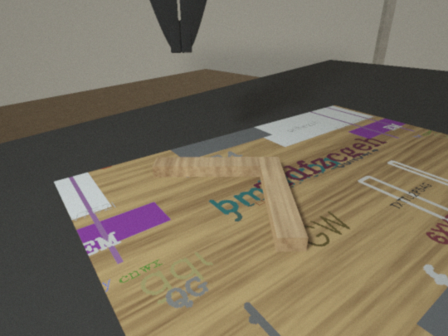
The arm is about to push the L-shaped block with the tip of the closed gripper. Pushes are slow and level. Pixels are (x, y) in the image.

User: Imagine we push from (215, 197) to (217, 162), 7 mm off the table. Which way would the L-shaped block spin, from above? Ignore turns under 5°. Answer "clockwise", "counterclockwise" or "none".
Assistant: clockwise
